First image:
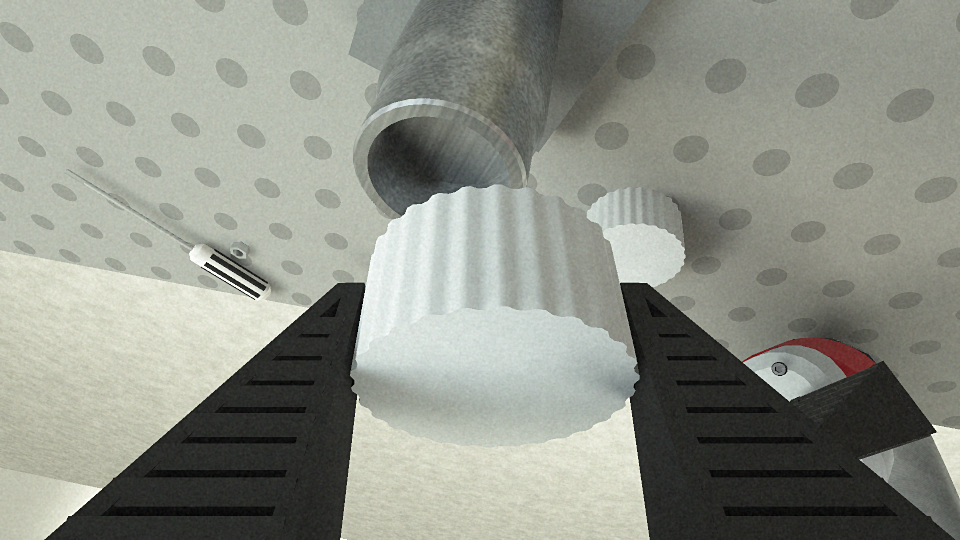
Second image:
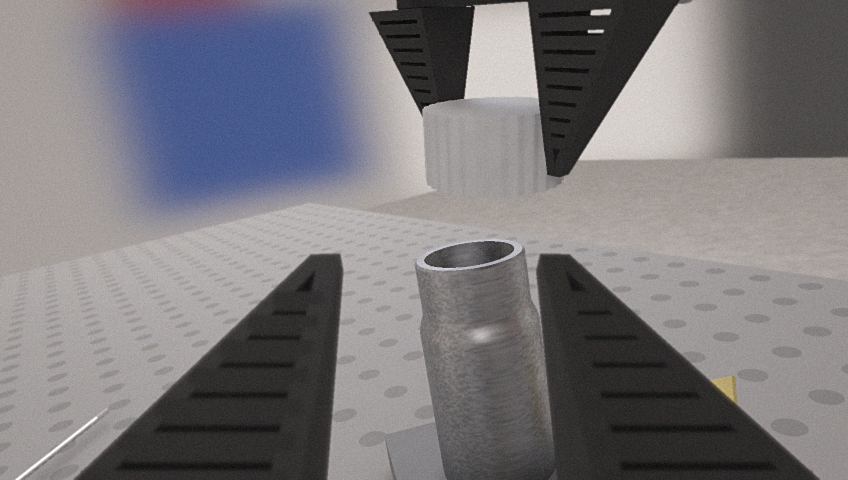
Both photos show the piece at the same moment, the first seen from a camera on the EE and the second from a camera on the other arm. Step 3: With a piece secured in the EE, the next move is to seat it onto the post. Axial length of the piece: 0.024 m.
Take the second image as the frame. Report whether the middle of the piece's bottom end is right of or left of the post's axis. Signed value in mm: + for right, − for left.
12

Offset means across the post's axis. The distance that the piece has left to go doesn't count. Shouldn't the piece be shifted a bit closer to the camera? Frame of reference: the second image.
No

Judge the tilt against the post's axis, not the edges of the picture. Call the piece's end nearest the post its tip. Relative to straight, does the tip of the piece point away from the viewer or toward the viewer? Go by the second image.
away

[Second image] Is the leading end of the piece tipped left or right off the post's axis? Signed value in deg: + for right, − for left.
-6.7

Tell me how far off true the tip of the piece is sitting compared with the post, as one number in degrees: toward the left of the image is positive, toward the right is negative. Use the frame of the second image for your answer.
6.7°
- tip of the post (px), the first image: (438, 179)
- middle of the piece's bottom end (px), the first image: (491, 277)
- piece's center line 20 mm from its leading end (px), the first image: (493, 371)
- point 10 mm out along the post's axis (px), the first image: (428, 209)
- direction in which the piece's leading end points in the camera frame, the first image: [0.00, -0.76, 0.65]
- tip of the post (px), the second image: (468, 253)
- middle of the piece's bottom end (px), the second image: (493, 178)
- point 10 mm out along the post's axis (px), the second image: (465, 227)
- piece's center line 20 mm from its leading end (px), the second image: (493, 117)
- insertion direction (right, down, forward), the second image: [0.16, 0.96, 0.23]
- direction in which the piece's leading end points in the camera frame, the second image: [0.05, 0.94, 0.35]
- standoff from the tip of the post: 27 mm
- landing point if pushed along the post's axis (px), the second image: (504, 257)
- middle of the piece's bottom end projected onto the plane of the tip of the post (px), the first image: (510, 182)
